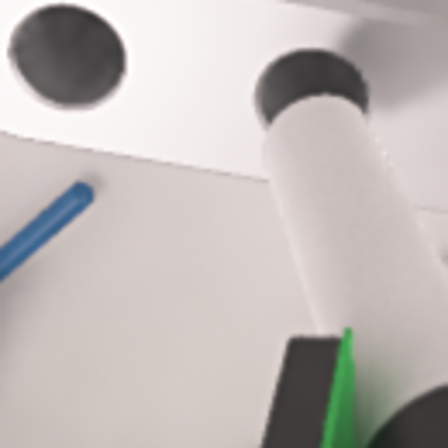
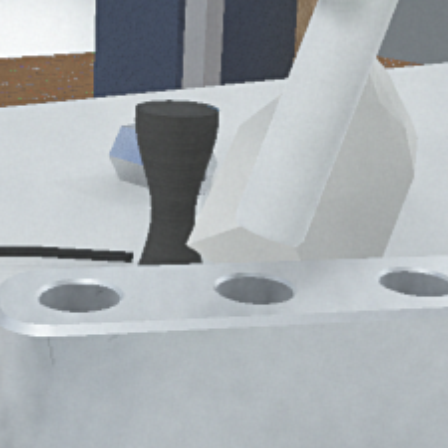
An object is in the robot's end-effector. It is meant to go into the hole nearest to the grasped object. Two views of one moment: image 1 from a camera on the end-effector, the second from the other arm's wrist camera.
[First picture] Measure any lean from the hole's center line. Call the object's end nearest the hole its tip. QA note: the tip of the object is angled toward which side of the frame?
Left
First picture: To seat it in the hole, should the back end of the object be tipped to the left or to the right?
left
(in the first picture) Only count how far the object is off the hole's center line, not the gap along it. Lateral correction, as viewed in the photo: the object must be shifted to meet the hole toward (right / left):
Left
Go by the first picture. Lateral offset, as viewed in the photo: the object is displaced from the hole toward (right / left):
Right
